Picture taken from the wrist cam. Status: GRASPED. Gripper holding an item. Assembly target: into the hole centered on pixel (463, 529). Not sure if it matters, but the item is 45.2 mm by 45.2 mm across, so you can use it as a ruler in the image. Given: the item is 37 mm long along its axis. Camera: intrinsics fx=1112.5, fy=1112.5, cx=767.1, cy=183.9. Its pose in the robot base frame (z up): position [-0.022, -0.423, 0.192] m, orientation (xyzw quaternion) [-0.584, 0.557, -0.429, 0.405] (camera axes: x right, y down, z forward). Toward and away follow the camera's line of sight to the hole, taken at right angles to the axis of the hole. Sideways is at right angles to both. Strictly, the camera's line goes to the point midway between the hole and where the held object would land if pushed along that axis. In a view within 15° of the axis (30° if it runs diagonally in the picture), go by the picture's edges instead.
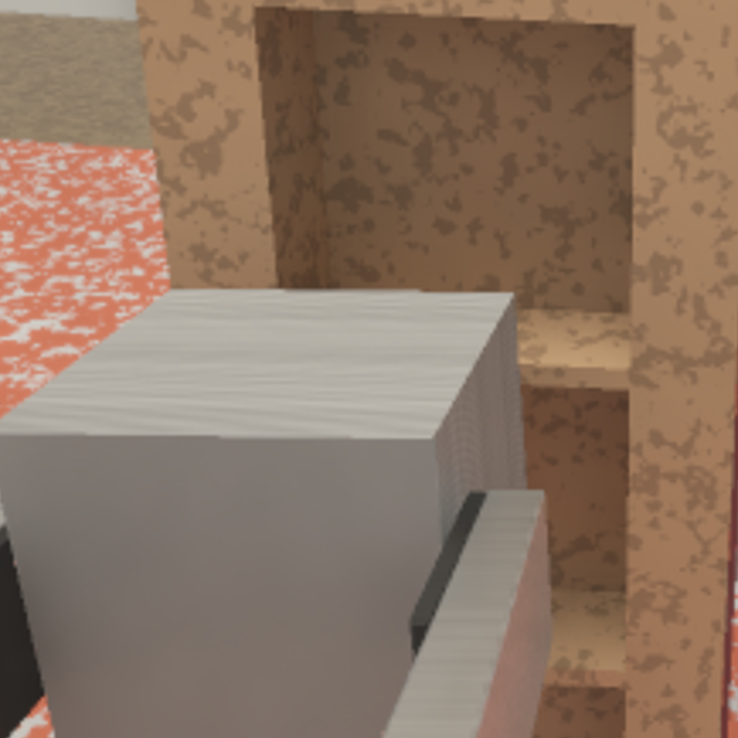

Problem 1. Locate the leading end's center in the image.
[360, 441]
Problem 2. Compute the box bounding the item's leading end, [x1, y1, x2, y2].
[172, 287, 533, 582]
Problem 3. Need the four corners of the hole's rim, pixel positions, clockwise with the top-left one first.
[285, 373], [629, 389], [625, 671], [310, 656]
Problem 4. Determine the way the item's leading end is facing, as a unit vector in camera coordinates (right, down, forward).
[0.01, -0.30, 0.95]
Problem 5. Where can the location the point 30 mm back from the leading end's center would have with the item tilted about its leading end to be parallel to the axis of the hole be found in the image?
[265, 581]
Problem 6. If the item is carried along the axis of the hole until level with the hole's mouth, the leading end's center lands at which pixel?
[387, 401]
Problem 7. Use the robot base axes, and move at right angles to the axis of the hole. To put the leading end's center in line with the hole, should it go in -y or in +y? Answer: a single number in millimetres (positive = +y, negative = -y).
-10
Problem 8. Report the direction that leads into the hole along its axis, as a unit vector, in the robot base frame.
[1.00, 0.01, 0.00]
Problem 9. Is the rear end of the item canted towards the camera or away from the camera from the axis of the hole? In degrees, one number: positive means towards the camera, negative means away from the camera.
0
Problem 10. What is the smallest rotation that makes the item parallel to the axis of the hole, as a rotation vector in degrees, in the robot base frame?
[0, 0, 0]
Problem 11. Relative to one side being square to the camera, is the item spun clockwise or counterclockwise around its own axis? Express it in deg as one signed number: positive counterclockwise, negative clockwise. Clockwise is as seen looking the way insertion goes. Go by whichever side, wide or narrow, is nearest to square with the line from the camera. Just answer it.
35
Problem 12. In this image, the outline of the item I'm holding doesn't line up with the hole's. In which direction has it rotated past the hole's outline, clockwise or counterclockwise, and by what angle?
Counterclockwise, 2°.
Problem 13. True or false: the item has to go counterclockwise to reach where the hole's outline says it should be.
False.
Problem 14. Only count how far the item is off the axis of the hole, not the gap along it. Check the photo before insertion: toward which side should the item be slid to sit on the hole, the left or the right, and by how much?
The right, 19 mm
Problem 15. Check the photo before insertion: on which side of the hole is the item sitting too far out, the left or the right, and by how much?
The left, 19 mm
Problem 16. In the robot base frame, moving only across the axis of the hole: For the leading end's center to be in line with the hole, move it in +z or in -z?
-z
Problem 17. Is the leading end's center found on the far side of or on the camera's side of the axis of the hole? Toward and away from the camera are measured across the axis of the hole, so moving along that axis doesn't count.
camera's side
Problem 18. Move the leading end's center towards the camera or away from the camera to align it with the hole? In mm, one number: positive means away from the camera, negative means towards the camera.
14
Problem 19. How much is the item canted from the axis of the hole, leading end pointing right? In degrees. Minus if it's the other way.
0
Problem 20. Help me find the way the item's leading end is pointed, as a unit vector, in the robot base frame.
[1.00, 0.01, 0.00]
